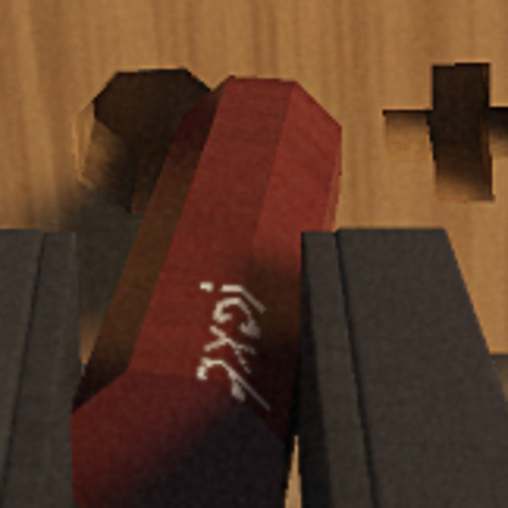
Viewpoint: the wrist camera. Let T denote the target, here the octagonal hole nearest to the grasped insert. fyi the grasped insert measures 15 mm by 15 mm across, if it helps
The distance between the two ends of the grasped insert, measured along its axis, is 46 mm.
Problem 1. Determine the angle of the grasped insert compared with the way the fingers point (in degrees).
9

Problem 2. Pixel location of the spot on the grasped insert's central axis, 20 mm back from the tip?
(230, 263)

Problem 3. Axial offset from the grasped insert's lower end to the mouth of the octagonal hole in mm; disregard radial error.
3 mm

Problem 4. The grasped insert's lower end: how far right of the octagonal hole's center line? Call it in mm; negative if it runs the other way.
10

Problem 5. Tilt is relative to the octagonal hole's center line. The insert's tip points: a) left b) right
b

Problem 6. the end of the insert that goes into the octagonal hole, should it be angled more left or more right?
left

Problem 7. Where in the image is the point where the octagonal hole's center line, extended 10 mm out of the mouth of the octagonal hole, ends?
(148, 198)

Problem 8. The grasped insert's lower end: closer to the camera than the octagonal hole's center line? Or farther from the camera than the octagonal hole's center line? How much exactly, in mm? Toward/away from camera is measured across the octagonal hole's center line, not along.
2 mm closer

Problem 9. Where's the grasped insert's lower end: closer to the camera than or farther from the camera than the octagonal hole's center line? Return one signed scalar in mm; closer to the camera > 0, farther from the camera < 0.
2

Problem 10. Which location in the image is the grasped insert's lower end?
(261, 150)

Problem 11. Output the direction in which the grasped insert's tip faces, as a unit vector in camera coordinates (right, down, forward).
[0.17, -0.28, 0.94]

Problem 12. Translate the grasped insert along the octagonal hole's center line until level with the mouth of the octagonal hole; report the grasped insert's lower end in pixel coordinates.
(262, 137)

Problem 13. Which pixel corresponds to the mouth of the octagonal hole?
(156, 145)

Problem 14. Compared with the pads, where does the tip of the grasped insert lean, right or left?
Right
